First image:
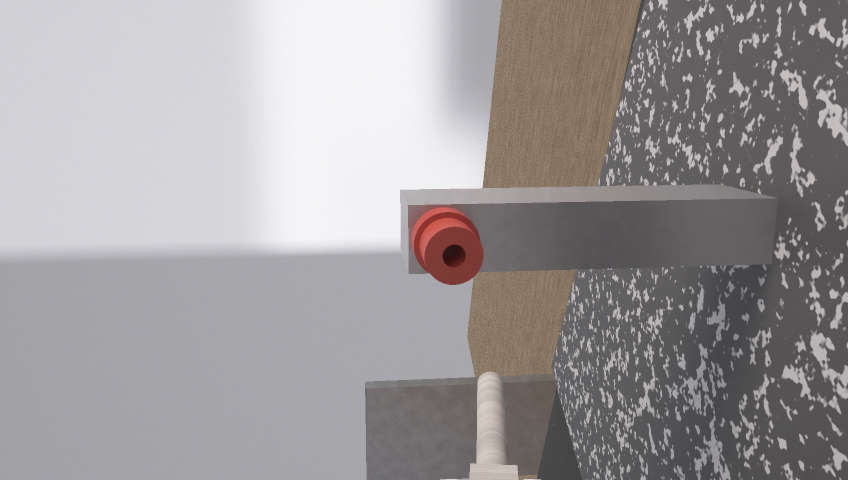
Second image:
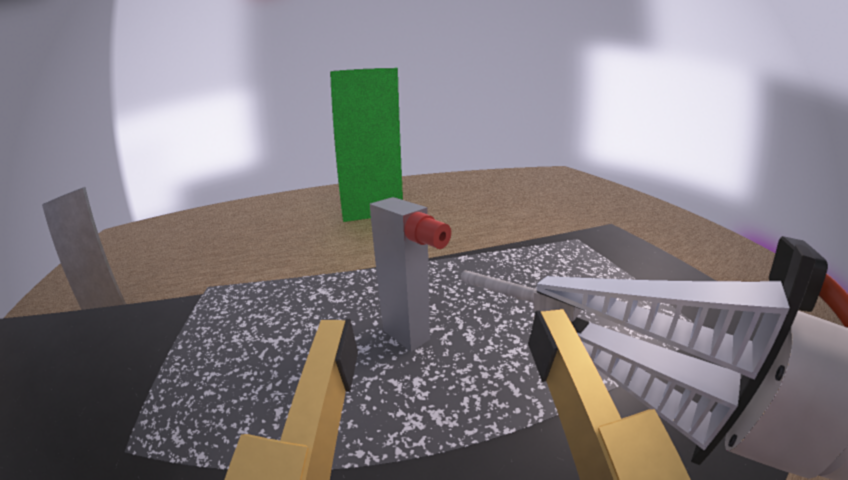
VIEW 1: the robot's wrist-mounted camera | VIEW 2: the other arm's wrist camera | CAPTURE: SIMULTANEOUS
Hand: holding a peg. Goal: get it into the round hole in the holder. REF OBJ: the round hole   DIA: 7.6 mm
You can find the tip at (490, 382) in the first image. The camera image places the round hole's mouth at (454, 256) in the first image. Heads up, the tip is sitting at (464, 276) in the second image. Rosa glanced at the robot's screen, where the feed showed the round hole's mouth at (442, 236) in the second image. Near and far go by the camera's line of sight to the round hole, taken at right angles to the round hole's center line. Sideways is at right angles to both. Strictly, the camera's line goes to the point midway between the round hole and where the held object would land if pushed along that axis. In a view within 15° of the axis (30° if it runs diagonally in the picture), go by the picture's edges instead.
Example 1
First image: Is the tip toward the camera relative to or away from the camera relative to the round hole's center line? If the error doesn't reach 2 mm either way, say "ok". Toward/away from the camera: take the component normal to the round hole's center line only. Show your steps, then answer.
The first image: tip at (490, 382), round hole at (454, 256)
The second image: tip at (464, 276), round hole at (442, 236)
Let g be the gap along the axis, d the offset away from the first image's camera, and s the offset to the right in the first image
s ≈ -8.5 mm
In the first image it looks 34.4 mm out along the axis: 0.26 g + 0.96 d + 0.07 s = 34.4
In the second image it looks 20.0 mm out along the axis: 0.78 g - 0.32 d + 0.53 s = 20.0
Solving: g = 41.7 mm, d = 25.2 mm
=> Away
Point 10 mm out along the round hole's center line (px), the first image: (458, 263)
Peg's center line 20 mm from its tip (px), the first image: (491, 417)
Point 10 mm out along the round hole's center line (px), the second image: (453, 240)
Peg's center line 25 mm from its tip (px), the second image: (498, 286)
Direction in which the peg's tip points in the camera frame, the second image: [-0.65, -0.13, 0.75]
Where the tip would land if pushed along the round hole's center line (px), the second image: (415, 253)
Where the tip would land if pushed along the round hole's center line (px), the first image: (466, 333)
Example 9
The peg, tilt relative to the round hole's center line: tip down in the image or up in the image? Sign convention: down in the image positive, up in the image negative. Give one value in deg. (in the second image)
7
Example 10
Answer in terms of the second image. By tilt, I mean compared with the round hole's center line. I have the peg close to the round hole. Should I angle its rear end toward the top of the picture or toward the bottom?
Bottom
